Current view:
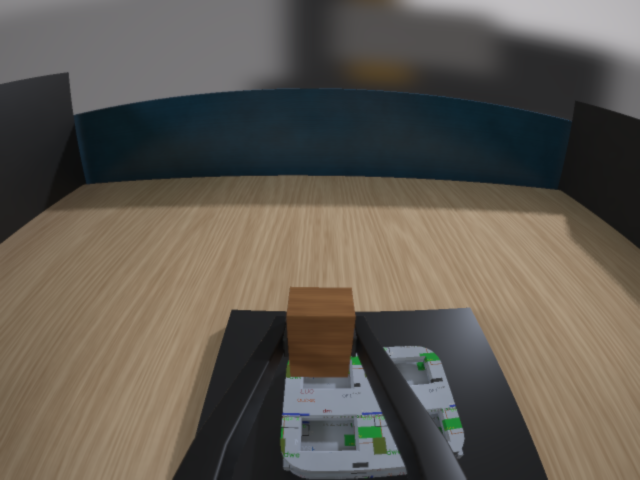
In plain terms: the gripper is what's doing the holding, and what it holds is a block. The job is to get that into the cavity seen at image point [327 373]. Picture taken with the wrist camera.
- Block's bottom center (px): (319, 362)
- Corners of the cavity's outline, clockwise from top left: (303, 361), (349, 361), (351, 387), (302, 387)
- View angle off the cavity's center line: 37.4°
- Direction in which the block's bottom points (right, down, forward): [-0.02, 0.87, 0.49]
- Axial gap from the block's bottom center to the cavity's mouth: 33.8 mm
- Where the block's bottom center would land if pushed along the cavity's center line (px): (318, 397)
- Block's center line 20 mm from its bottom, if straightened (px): (319, 336)
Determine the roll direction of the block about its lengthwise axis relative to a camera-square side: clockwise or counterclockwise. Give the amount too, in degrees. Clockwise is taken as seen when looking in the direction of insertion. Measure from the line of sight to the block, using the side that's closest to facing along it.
1.1° counterclockwise
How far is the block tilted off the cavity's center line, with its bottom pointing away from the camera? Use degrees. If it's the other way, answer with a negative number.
0.0
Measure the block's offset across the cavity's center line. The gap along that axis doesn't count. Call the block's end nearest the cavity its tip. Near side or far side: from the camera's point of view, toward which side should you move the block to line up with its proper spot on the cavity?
Far side
